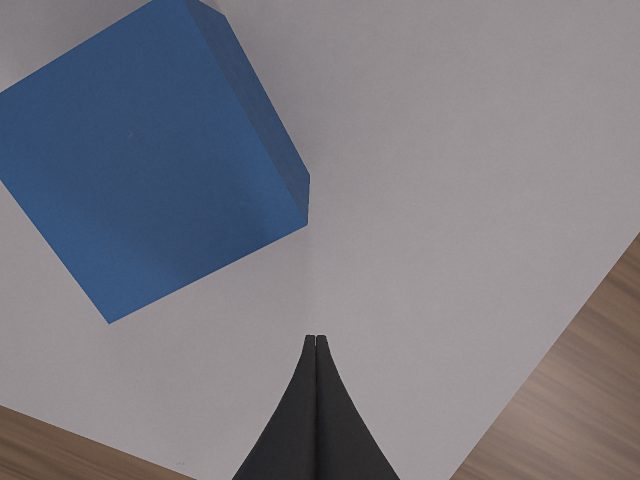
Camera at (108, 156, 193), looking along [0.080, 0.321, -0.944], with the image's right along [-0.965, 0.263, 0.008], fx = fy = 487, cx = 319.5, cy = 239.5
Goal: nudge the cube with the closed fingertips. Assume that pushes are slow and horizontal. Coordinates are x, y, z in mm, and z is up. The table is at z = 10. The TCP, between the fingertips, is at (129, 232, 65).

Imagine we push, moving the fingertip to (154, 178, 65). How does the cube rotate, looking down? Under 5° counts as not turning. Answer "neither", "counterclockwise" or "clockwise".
neither

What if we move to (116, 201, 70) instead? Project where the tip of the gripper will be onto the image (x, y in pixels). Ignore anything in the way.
(331, 247)
